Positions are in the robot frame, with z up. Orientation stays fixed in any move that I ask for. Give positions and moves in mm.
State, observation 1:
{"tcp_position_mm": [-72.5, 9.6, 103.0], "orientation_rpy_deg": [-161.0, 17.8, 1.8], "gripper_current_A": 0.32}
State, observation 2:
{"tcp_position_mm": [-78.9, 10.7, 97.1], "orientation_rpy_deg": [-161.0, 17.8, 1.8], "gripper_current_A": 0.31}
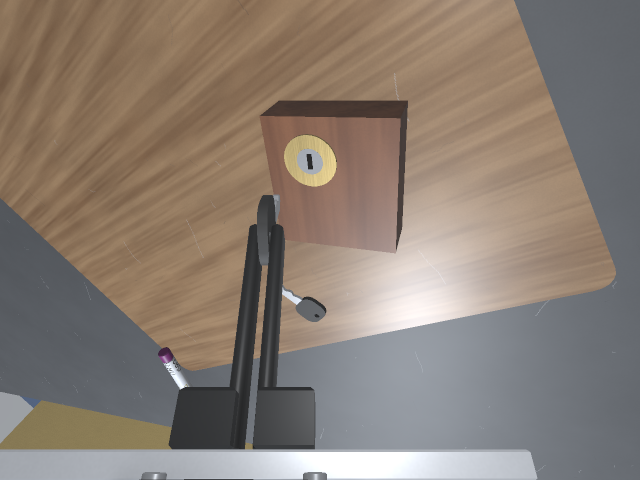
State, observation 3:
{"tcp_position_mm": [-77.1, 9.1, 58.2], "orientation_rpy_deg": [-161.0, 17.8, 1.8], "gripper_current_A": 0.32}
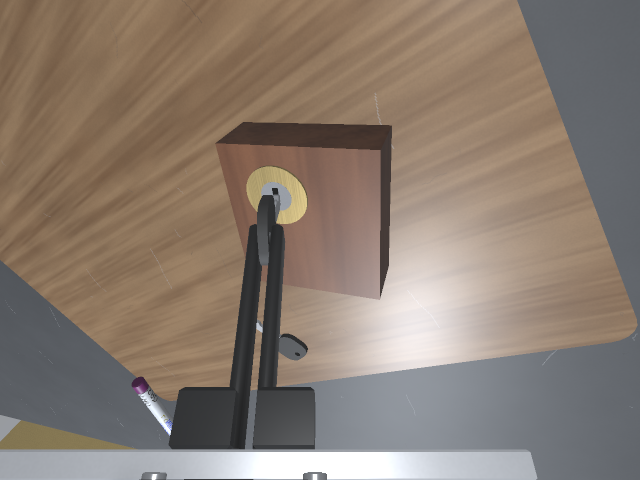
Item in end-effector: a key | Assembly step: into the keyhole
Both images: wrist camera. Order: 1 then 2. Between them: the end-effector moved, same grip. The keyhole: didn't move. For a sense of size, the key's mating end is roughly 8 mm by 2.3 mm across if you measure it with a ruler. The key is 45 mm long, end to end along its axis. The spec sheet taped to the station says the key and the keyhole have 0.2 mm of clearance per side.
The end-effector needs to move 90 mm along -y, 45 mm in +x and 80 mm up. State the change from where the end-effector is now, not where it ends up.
[45.0, -90.0, 80.0]

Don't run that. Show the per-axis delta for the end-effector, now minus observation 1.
[-4.6, -0.5, -44.8]

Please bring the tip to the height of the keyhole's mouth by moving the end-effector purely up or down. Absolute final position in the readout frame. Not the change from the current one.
[-77.1, 9.1, 57.4]
